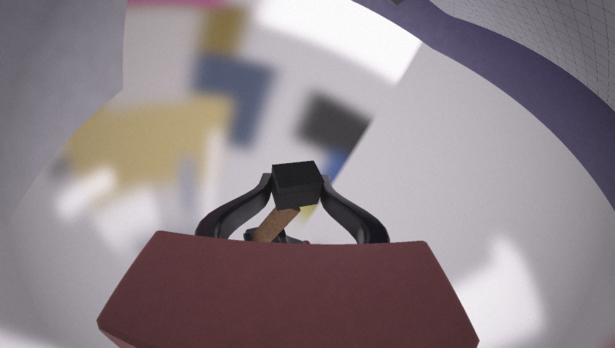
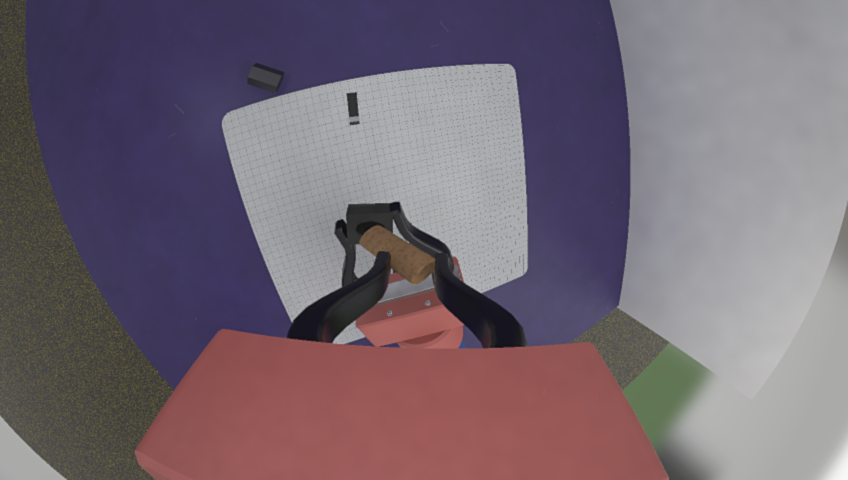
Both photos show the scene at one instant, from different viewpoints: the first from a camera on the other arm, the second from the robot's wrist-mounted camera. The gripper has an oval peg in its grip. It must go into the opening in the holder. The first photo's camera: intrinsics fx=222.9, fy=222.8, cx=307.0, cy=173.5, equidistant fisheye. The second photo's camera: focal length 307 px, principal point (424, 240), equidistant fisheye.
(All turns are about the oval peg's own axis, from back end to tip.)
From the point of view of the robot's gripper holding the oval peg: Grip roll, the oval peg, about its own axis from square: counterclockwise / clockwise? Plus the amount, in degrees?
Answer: Counterclockwise, 27 deg
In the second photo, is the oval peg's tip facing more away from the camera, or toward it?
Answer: Away
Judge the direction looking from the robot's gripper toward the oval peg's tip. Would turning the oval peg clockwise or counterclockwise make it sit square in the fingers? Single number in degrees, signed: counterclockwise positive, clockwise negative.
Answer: -27
